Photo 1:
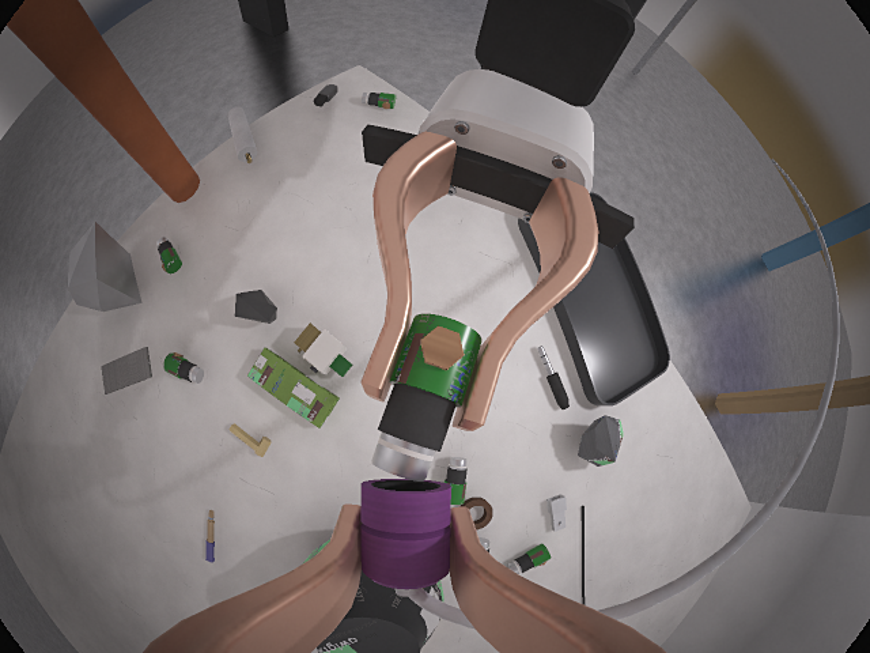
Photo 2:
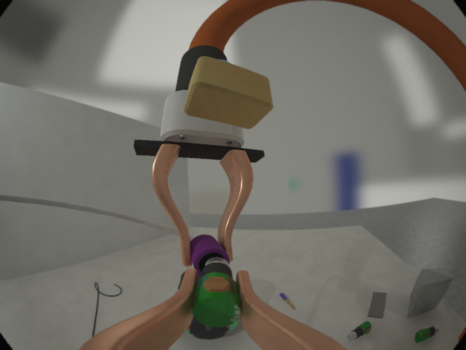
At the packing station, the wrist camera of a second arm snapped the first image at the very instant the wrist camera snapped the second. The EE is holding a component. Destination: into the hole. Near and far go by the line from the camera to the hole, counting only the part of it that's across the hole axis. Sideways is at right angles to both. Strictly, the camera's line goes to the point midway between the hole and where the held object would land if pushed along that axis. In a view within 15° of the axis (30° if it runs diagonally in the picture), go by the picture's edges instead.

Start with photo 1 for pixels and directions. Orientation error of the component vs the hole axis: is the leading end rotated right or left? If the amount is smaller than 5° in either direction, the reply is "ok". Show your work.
Leading end at [397, 471]
30 mm back along its center line: [435, 364]
If it were straight, that would be at [400, 358]
The difference has a component of 34.8 px right
At about 3.75 px/mm, that's 34.8 / 3.75 = 9.3 mm
Its back end leans asin(9.3 / 30) = 18° that way, so its leading end points left
=> left

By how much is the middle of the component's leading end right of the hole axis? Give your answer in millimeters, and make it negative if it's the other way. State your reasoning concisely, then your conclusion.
Leading end at [397, 471], hole at [406, 485]
Gap along the axis ≈ 3.5 mm
Pushed straight in, it lands at [397, 485]
Its miss has a component of 8.5 px left
Scale that way ≈ 3.93 px/mm
Offset = 8.5 / 3.93 = 2.2 mm
=> -2.2
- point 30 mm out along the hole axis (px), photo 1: [408, 371]
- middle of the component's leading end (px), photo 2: [217, 266]
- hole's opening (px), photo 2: [212, 264]
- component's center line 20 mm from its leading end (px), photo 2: [216, 286]
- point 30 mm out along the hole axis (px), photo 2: [229, 294]
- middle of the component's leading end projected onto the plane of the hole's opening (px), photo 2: [215, 264]
